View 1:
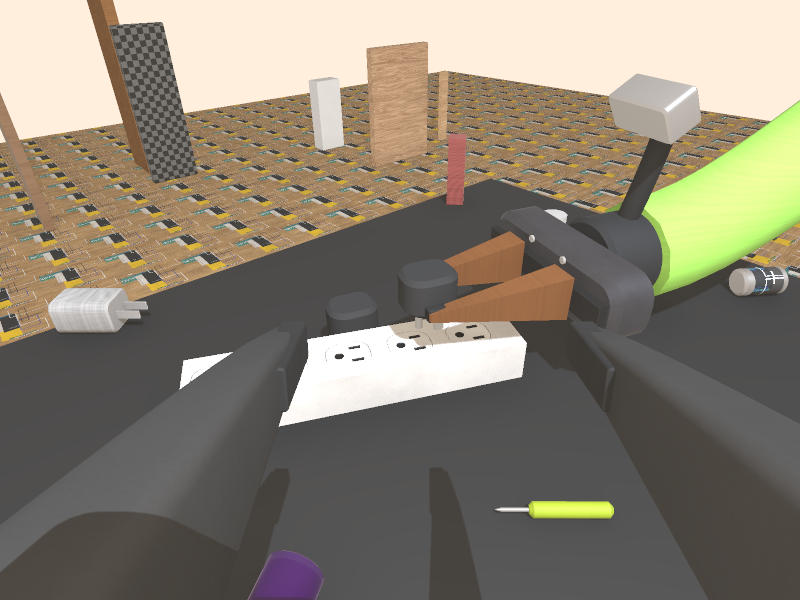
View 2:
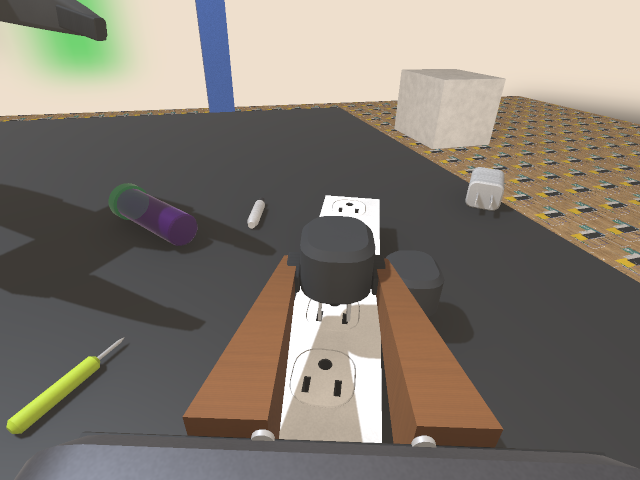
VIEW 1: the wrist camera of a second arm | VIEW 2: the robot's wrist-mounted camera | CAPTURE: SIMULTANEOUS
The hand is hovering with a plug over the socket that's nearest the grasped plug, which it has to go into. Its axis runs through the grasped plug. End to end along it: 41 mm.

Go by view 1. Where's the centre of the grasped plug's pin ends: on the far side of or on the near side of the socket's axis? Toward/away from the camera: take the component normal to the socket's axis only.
far side
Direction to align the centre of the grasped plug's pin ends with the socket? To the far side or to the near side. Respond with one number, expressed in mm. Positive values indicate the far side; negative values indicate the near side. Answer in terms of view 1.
-4
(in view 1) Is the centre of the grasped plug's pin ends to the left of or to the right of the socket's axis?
right
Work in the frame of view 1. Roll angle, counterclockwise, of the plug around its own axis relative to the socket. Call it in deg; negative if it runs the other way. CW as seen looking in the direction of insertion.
6
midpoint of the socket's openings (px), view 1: [409, 343]
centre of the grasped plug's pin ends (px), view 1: [427, 325]
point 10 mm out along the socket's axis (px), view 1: [409, 331]
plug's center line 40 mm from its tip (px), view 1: [427, 270]
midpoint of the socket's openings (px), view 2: [333, 310]
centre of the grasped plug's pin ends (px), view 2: [333, 309]
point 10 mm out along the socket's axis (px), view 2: [334, 294]
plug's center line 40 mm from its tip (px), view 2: [337, 233]
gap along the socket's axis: 11 mm
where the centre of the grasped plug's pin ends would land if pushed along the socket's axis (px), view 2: [332, 327]
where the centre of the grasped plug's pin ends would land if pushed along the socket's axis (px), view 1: [426, 339]
